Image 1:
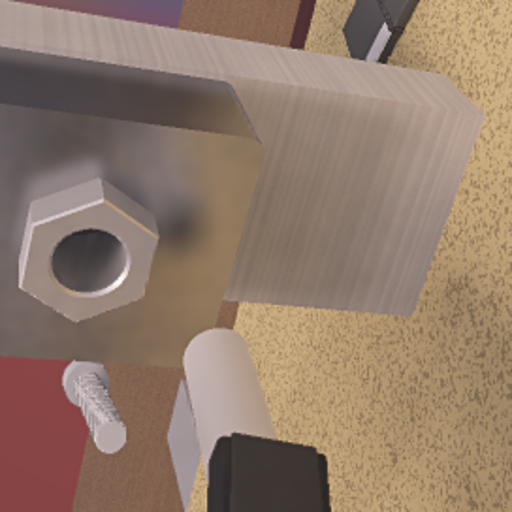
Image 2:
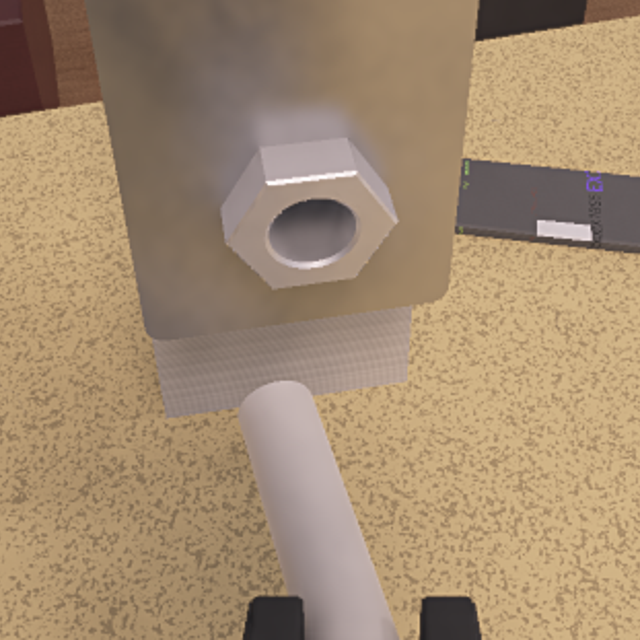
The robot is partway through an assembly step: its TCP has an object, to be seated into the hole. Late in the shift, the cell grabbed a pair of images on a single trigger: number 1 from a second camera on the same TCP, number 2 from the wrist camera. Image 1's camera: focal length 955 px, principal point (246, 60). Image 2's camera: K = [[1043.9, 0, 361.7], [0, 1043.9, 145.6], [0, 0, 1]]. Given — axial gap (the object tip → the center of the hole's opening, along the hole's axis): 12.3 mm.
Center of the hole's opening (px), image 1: (89, 263)
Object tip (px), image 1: (216, 358)
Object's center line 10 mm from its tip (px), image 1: (226, 393)
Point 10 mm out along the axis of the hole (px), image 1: (93, 299)
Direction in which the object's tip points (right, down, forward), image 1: [-0.17, -0.25, 0.95]
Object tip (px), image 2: (275, 407)
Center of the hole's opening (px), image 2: (313, 234)
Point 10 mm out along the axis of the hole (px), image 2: (325, 286)
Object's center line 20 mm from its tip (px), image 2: (312, 524)
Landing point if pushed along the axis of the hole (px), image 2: (264, 341)
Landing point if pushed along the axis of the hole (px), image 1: (203, 312)

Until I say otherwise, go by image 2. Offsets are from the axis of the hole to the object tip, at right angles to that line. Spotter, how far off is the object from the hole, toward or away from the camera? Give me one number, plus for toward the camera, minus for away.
-21 mm

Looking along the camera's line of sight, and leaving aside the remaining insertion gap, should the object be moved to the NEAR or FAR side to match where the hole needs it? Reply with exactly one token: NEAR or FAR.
NEAR

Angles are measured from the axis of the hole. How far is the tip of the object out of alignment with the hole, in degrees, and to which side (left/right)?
7 degrees, left

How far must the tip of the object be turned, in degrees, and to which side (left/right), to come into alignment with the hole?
7 degrees, right

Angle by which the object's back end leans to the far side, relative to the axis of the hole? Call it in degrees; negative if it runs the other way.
-3

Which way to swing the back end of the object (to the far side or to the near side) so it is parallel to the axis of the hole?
Far side
